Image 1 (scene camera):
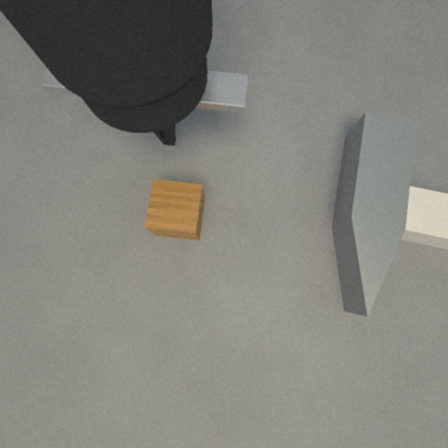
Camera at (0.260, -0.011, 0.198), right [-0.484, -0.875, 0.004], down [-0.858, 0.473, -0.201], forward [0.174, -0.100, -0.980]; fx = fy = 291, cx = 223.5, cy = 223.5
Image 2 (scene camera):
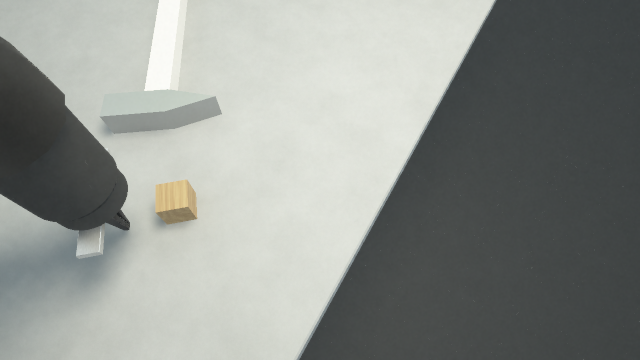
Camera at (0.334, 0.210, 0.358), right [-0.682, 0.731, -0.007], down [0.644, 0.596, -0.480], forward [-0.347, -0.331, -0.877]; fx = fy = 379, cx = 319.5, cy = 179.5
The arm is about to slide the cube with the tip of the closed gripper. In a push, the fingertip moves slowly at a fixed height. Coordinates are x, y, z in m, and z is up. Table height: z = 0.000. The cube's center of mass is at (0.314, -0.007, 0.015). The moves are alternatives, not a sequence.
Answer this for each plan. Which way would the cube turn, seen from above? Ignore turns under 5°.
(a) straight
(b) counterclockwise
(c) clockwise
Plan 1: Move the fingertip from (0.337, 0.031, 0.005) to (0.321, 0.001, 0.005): a
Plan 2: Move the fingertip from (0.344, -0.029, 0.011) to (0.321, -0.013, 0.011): a
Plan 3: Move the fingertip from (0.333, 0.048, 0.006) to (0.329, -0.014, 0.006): c
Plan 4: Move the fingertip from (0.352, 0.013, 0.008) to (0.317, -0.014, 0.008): c
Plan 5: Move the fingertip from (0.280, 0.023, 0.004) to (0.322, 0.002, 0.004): c
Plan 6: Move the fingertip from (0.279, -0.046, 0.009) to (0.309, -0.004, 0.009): c
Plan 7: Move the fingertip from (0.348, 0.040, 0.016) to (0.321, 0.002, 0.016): a
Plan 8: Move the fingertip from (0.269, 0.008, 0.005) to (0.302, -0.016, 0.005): b
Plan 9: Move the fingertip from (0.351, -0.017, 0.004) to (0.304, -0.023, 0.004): c
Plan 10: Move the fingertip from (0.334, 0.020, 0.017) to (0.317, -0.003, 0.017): a
